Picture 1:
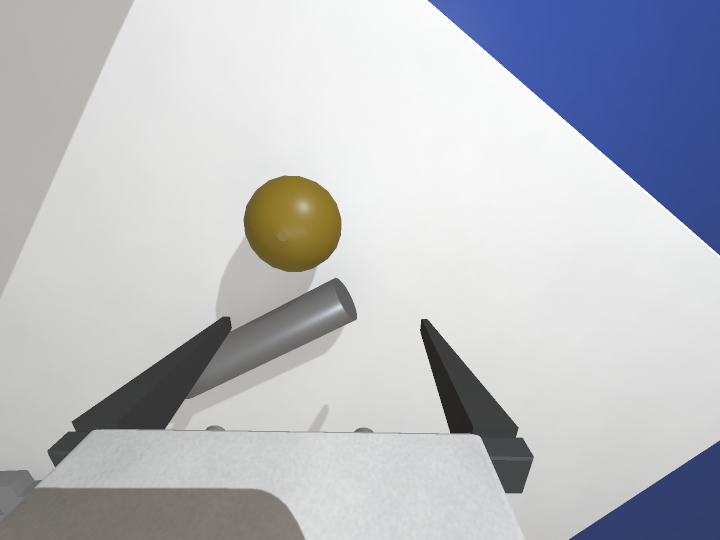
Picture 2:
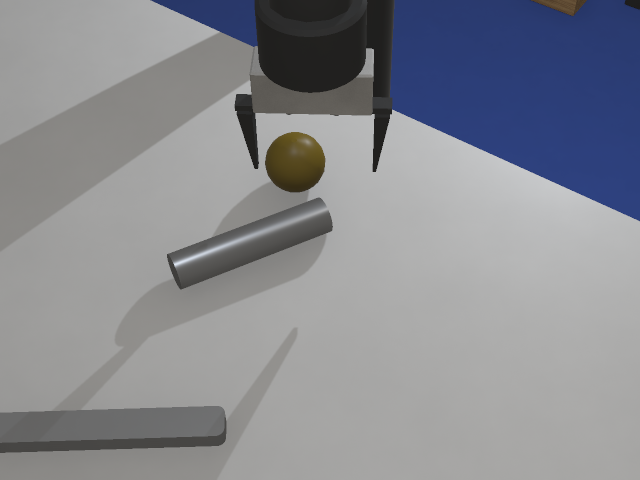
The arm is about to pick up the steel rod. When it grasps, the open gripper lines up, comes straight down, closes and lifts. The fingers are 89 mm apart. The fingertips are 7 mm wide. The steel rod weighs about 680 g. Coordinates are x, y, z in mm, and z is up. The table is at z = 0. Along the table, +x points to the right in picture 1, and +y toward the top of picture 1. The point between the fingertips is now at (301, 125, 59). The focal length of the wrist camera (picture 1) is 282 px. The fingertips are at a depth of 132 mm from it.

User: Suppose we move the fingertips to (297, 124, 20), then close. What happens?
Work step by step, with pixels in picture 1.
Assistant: Open fingertips: (254, 289) and (402, 291)
Their height above the table: 20 mm
Way in: clear.
The fingers overlap it by 8 mm from their tips.
They meet a corner or a slope.
That's too steep for friction to hold.
Answer: It slips out as the fingers close.

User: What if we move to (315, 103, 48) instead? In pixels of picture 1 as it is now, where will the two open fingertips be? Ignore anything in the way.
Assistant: (273, 347) and (440, 349)

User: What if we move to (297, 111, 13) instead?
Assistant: (259, 303) and (399, 305)
